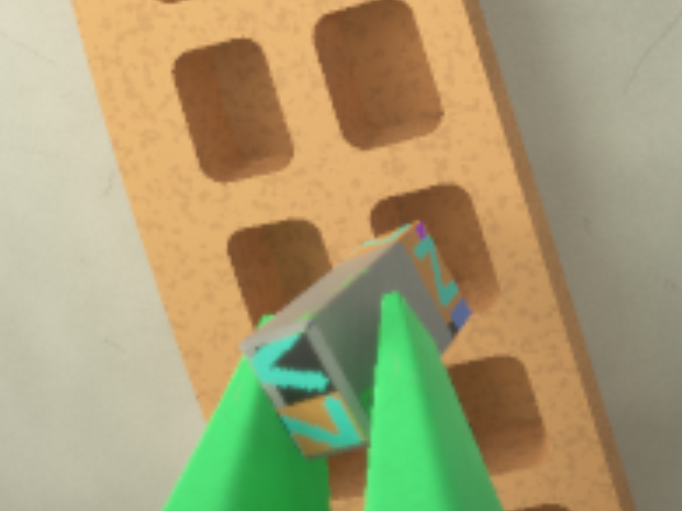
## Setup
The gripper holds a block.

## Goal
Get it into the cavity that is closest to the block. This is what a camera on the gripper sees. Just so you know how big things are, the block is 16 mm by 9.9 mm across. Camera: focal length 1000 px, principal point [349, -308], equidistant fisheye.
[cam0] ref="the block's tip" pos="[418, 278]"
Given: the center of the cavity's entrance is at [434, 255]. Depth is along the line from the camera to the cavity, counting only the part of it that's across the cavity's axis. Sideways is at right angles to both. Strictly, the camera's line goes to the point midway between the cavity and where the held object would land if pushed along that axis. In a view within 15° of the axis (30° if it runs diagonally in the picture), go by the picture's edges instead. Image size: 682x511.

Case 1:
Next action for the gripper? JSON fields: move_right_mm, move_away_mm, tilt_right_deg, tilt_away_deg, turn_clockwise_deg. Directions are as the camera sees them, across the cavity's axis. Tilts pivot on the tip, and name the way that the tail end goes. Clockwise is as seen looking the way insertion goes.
{"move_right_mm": 0.7, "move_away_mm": 0.8, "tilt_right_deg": 8, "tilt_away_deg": -3, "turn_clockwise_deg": 11}

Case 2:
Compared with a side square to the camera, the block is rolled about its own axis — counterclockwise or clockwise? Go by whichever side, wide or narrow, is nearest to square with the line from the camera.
Clockwise

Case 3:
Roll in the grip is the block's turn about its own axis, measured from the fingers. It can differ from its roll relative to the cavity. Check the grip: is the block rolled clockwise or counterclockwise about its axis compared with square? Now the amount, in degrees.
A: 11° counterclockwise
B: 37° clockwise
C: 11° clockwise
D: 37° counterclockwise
A
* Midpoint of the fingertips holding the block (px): [349, 326]
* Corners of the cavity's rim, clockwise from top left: [363, 202], [465, 177], [506, 306], [404, 329]
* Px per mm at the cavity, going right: 6.6
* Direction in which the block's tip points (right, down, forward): [0.36, 0.20, 0.91]
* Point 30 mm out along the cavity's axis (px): [399, 332]
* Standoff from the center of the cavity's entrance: 12.7 mm
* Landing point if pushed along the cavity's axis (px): [432, 249]
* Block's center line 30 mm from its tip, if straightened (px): [375, 367]
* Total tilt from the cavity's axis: 8°
